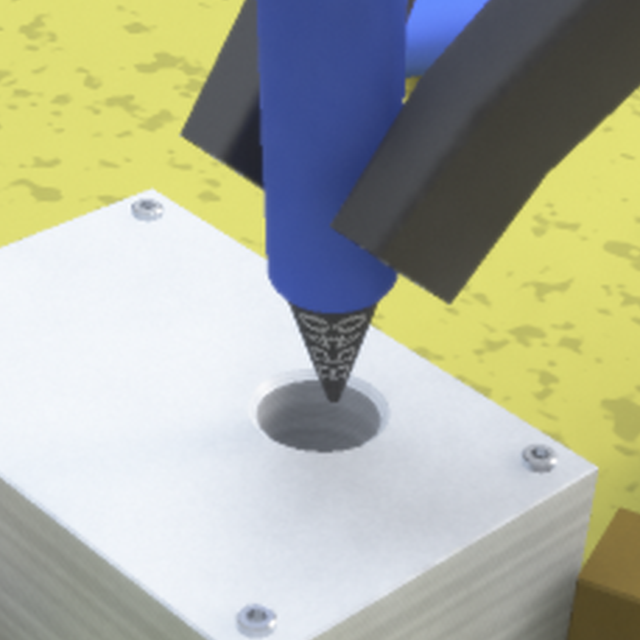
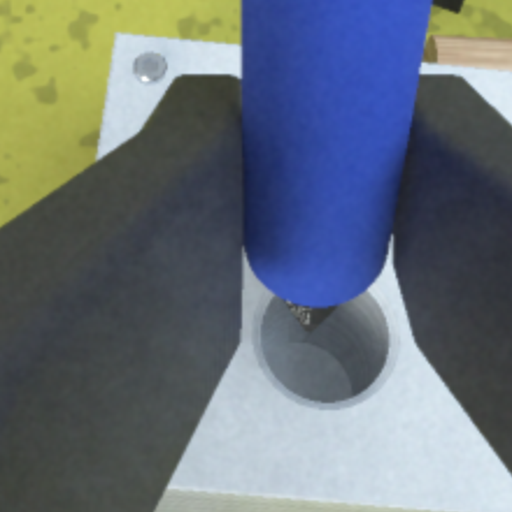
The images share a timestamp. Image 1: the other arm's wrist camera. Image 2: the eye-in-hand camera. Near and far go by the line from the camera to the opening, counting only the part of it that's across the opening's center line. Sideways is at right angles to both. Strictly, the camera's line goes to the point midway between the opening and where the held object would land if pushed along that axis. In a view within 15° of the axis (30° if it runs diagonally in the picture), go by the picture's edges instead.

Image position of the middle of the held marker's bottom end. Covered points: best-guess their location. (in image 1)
(333, 398)
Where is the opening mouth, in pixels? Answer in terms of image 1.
(318, 409)
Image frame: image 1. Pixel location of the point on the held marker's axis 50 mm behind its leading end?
(332, 68)
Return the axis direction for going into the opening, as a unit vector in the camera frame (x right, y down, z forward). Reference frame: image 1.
[-0.08, 0.75, 0.66]
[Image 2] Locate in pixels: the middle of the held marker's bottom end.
(309, 326)
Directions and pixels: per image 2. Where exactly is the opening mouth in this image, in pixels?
(326, 333)
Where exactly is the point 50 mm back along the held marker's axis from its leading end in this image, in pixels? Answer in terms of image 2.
(328, 89)
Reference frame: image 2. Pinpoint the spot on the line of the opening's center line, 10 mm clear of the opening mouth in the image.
(336, 310)
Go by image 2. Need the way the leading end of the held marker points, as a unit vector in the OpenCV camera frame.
[-0.02, 0.64, 0.76]
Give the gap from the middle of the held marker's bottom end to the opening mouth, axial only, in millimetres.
3.0 mm
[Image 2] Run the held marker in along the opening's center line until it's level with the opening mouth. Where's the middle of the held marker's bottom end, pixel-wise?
(306, 332)
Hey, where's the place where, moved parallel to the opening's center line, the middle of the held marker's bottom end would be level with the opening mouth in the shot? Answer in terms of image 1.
(332, 417)
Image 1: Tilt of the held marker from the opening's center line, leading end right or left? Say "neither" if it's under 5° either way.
neither
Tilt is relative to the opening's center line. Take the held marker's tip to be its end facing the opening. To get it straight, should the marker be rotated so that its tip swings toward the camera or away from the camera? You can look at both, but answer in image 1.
Toward the camera
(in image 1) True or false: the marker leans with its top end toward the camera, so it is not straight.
True
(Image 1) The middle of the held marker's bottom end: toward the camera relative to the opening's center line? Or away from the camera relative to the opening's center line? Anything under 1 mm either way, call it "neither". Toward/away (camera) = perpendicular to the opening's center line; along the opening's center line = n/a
Toward
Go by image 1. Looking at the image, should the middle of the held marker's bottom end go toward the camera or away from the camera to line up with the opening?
Away
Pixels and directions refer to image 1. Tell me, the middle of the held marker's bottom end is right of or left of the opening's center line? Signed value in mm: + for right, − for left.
1.8
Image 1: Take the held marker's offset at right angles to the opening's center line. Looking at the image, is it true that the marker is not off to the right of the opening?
No
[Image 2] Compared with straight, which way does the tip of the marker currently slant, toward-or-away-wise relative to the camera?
Toward the camera
